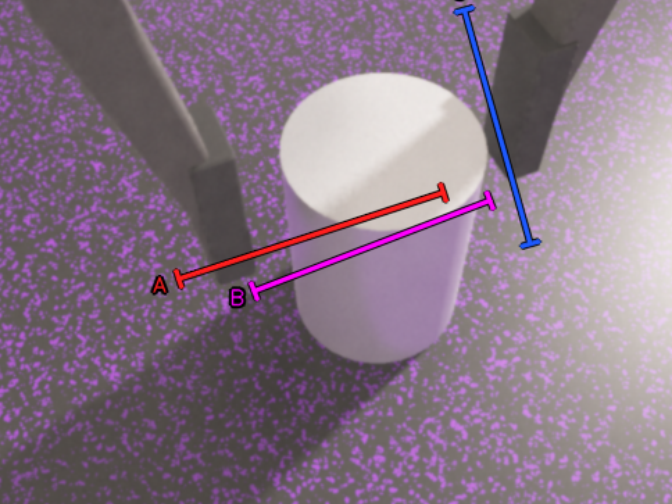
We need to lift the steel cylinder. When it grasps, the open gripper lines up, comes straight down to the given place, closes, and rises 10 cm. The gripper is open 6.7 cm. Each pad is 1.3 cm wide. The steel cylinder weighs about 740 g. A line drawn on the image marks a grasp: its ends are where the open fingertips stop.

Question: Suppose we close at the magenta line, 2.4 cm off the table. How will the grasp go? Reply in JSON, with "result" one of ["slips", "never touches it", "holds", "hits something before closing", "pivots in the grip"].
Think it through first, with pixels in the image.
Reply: Open fingertips: [254, 291] and [489, 200]
Way in: clear.
The fingers overlap it by 3.7 cm from their tips.
Width at the pads: 4.4 cm
Once gripped, the pads press on it head-on.
Weight: about 740 g
Center of mass: [378, 228], 0.1 cm horizontally from the middle of where it's gripped
The pads can hold that.
Answer: {"result": "holds"}
